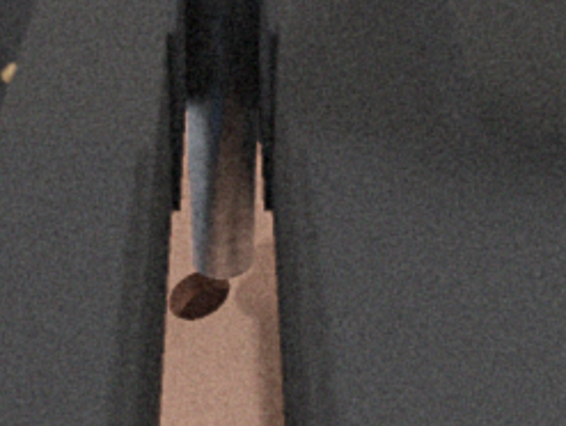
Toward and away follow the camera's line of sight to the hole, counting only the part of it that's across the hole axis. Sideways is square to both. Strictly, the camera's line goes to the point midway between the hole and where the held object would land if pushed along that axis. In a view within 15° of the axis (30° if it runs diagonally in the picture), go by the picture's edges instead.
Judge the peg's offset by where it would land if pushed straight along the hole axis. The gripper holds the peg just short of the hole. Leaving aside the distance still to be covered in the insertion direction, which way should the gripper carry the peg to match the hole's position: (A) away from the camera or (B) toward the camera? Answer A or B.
A
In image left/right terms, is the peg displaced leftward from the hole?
No
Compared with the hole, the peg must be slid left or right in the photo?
Left
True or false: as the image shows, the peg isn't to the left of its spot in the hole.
True
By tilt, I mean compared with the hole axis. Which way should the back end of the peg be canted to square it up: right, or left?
It should be canted left.
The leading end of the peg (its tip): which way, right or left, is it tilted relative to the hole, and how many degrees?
Left, 19.9°
